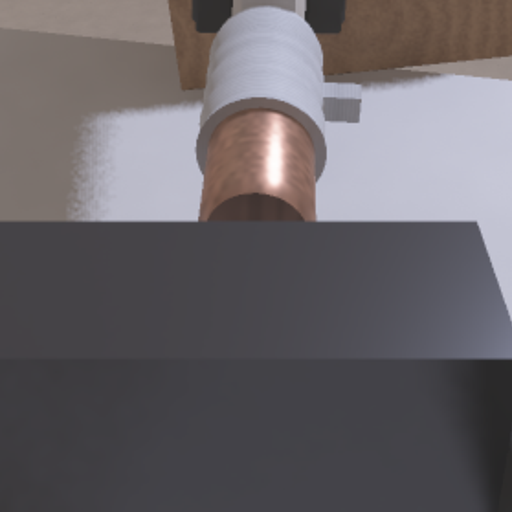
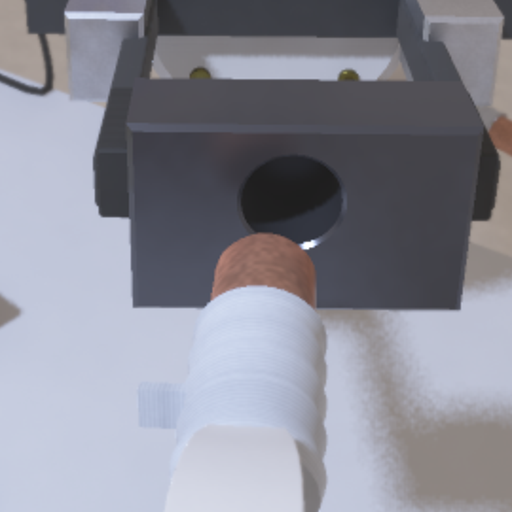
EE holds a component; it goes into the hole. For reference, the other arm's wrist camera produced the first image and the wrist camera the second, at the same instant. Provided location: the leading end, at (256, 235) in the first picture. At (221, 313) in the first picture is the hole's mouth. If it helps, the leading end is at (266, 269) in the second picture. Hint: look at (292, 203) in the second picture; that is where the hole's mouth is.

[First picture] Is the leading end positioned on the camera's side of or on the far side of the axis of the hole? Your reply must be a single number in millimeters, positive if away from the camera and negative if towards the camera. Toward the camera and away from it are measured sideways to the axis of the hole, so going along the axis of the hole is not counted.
2.5
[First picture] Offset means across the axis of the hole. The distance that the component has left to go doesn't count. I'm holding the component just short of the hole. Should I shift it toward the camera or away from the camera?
I should shift it toward the camera.
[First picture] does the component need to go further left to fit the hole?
yes
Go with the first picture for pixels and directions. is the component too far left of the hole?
no
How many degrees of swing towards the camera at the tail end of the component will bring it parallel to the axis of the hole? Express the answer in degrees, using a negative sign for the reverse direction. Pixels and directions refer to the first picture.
1
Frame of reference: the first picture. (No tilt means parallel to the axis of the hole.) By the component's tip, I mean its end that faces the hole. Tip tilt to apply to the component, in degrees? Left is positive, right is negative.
-4°
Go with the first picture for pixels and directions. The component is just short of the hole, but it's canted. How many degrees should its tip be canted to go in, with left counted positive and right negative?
-4°
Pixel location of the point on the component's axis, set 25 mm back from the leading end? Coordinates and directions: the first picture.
(263, 111)
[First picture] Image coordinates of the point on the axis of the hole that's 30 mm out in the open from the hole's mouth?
(218, 133)
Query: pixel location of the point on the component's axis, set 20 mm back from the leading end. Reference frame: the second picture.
(257, 364)
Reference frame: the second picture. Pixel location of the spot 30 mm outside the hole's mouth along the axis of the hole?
(304, 326)
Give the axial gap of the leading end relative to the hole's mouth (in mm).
14.0
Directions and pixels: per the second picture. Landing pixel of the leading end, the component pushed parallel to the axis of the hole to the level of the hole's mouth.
(263, 217)
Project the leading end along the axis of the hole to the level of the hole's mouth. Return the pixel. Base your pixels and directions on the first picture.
(262, 330)
